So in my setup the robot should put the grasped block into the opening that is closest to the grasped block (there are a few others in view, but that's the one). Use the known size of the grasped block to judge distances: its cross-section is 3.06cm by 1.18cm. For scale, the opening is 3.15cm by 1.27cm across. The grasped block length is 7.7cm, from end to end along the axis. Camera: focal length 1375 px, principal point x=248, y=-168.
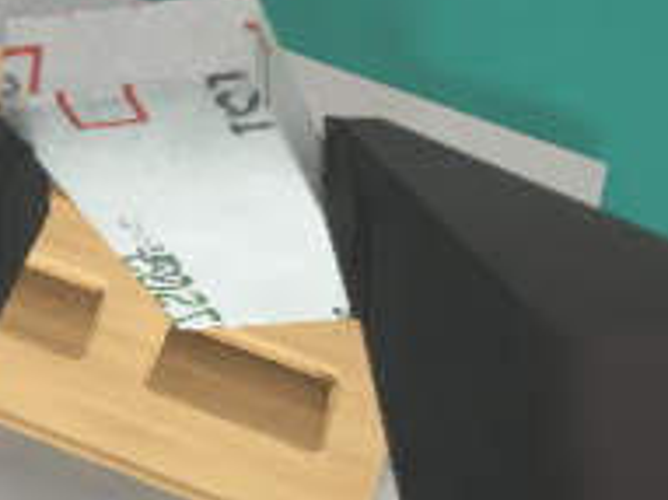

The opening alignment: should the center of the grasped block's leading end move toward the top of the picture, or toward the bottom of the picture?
Down
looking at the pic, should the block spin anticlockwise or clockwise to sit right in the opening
clockwise
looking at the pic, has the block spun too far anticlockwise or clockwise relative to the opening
anticlockwise
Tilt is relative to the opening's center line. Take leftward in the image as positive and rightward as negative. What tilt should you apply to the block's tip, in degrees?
18°
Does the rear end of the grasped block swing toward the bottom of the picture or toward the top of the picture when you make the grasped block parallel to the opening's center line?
Down
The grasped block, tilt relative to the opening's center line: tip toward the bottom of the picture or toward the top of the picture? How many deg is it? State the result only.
Down, 7°
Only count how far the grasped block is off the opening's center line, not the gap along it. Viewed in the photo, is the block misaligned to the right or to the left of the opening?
Right
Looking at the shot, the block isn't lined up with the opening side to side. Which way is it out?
Right
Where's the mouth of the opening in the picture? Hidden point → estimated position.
x=243, y=378
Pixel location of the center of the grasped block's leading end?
x=275, y=287
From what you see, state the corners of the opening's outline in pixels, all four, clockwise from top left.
x=172, y=311, x=338, y=375, x=316, y=448, x=147, y=381
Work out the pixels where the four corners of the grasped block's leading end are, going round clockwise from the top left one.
x=187, y=263, x=365, y=248, x=368, y=312, x=185, y=326
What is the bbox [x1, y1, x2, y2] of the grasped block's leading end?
[185, 248, 368, 326]
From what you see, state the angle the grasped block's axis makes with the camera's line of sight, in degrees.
24°
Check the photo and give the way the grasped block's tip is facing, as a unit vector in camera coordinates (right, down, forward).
[0.24, 0.61, 0.76]
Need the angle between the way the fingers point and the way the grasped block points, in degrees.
40°
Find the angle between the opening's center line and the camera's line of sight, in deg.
10°
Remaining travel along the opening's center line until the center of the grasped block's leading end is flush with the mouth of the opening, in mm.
Hard to tell when looking along the axis: about 20 to 47 mm. A side view would settle it.
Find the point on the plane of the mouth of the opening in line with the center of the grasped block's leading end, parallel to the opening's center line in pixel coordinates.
x=257, y=338
